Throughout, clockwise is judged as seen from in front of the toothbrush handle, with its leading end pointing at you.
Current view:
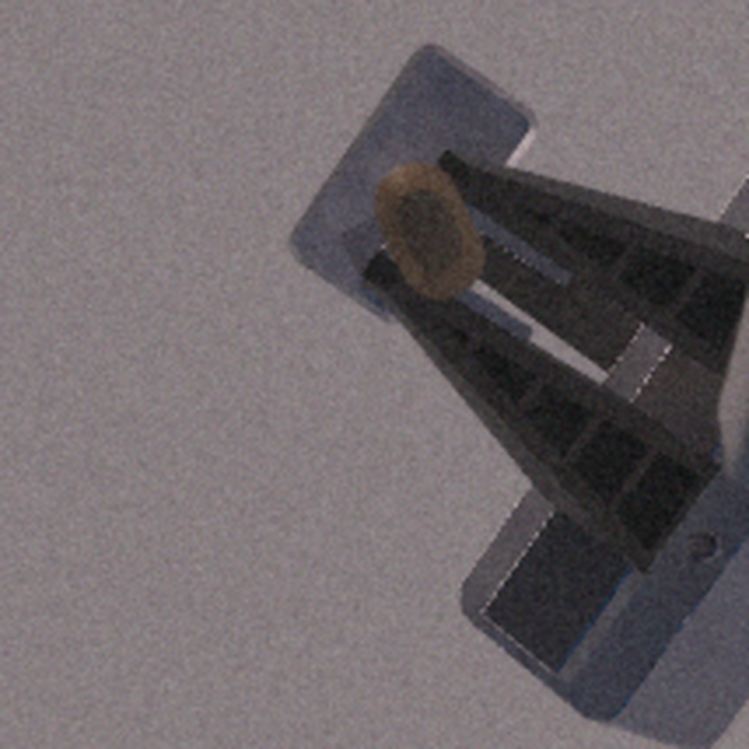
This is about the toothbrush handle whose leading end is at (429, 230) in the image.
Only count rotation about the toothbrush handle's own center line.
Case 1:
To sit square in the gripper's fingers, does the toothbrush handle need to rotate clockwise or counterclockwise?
Counterclockwise

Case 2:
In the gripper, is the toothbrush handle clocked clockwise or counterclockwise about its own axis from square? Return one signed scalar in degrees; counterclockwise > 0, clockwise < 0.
-30
